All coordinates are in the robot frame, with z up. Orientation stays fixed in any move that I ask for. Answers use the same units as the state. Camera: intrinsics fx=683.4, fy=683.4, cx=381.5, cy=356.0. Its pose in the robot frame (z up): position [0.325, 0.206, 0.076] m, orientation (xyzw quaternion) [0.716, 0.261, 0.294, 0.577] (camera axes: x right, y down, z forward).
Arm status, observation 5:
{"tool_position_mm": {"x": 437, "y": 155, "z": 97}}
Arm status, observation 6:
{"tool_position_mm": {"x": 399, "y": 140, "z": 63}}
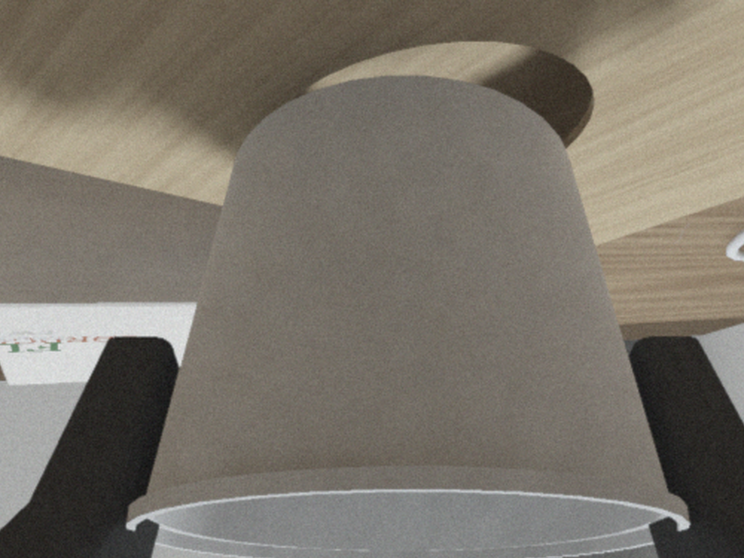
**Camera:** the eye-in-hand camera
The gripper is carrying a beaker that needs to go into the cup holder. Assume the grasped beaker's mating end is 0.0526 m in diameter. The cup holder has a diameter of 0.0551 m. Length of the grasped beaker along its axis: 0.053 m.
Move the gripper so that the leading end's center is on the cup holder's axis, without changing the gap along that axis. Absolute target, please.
{"x": 407, "y": 141, "z": 63}
